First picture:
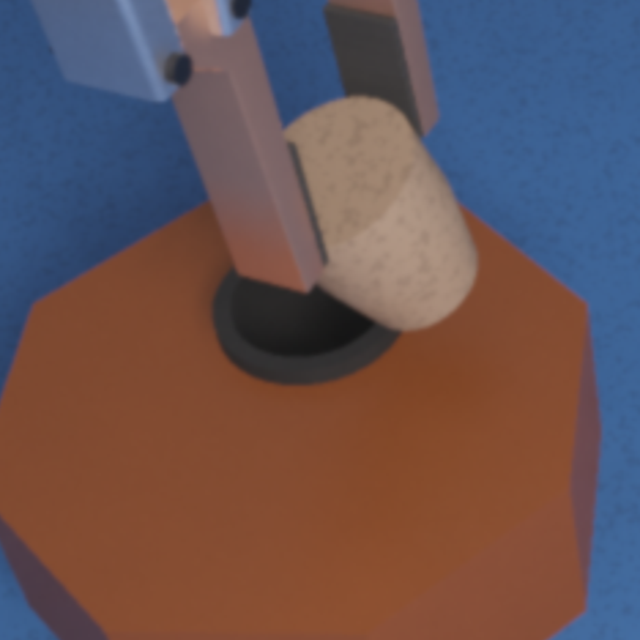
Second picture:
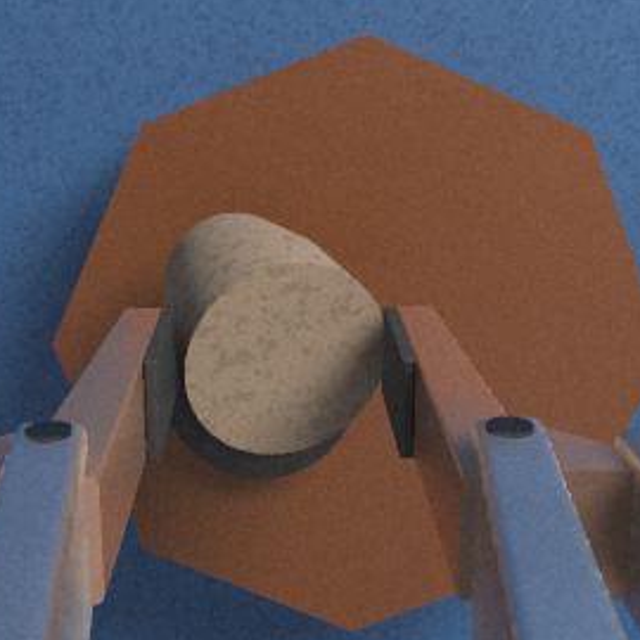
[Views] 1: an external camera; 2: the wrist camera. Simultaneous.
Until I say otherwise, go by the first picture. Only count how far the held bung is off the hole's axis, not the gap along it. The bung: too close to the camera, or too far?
Too close
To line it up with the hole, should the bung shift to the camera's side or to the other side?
the other side
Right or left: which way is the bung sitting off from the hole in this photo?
right
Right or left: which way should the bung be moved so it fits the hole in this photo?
left
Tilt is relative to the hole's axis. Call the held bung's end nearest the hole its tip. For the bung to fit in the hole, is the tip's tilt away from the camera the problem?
Yes
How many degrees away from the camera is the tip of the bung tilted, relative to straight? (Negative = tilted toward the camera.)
6°
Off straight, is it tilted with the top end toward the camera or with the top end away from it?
Top toward
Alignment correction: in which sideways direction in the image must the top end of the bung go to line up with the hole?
Right
